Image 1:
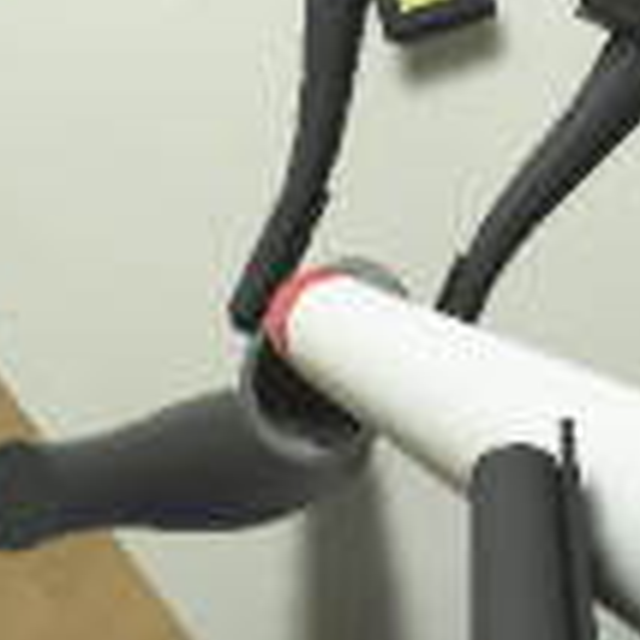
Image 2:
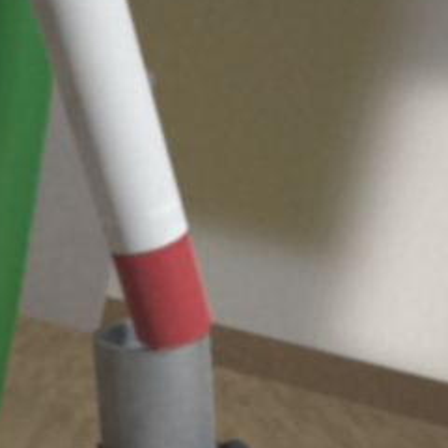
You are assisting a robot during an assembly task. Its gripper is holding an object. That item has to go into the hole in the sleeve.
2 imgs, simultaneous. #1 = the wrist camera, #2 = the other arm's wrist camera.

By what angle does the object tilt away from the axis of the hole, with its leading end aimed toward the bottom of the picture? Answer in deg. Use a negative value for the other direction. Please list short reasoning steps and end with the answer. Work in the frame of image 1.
Leading end at [315, 320]
50 mm back along its center line: [409, 373]
If it were straight, that would be at [251, 408]
The difference has a component of 31.6 px toward the top of the picture
At about 12.4 px/mm, that's 31.6 / 12.4 = 2.5 mm
Its tail end leans asin(2.5 / 50) = 3° that way, so its leading end points toward the bottom of the picture
Answer: +3
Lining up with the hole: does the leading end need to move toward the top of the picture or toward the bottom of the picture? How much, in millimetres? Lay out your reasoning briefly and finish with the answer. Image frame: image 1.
Leading end at [315, 320], hole at [318, 380]
Gap along the axis ≈ 1.3 mm
Pushed straight in, it lands at [316, 318]
Its miss has a component of 61.7 px toward the top of the picture
Scale that way ≈ 9.41 px/mm
Offset = 61.7 / 9.41 = 6.6 mm
Answer: 6.6 mm down
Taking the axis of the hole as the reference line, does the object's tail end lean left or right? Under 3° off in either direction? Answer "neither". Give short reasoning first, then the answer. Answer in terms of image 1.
Leading end at [315, 320]
50 mm back along its center line: [409, 373]
If it were straight, that would be at [251, 408]
The difference has a component of 155.5 px right
At about 11.92 px/mm, that's 155.5 / 11.92 = 13.0 mm
Its tail end leans asin(13.0 / 50) = 15° that way, so its leading end points left
Answer: Right
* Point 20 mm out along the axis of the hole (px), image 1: [297, 416]
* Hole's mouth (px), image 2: [149, 331]
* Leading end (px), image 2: [175, 333]
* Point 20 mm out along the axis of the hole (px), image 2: [140, 200]
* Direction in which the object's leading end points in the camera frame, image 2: [0.30, 0.91, 0.27]
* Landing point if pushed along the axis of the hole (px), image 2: [175, 342]
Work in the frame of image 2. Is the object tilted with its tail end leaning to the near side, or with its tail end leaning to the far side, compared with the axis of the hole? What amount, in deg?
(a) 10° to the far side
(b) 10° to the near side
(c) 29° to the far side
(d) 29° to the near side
b
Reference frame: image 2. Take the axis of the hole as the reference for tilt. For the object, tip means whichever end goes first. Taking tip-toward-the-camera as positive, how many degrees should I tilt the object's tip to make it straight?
10 degrees
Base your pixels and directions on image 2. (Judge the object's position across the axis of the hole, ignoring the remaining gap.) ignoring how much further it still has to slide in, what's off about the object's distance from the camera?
it's too close
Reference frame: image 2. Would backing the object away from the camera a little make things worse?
No
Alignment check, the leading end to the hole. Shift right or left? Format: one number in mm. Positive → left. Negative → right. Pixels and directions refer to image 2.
+3.7
